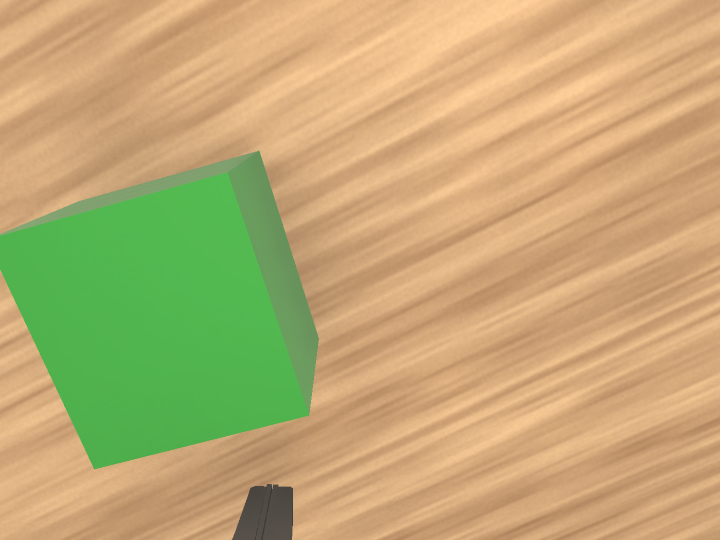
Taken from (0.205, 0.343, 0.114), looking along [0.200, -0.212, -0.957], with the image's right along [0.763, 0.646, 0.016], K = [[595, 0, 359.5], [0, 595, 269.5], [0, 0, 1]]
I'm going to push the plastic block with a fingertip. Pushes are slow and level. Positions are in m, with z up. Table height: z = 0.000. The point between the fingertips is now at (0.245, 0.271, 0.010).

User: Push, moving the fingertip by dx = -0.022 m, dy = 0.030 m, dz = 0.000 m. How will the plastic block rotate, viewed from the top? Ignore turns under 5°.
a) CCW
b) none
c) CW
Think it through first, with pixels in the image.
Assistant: The push goes from (272, 497) to (276, 329).
In the image, it goes mostly up.
The center of mass is at (183, 298). Projected to the push's height, it's at (190, 289).
The push's line passes right of the center of mass.
Pushing up, right of the center of mass, turns it counterclockwise.
Answer: a

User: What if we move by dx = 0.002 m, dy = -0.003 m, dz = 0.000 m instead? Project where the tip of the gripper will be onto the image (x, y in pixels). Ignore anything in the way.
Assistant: (273, 512)
